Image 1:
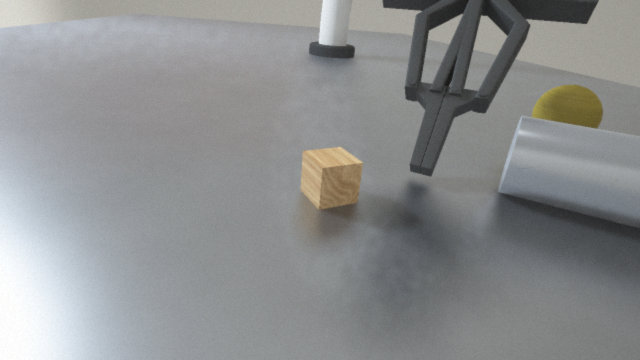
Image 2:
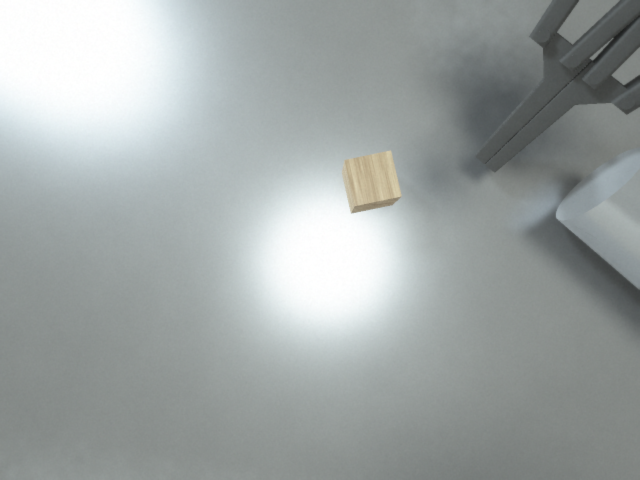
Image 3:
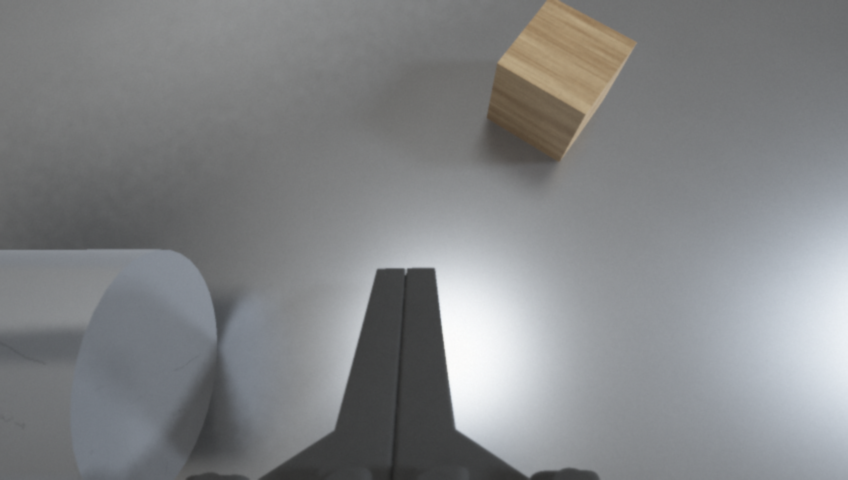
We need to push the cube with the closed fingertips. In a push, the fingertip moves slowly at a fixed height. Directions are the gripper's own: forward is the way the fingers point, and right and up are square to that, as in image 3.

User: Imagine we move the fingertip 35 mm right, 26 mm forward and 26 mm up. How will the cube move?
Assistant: It slides, and turns counterclockwise by about 25° (seen from above).
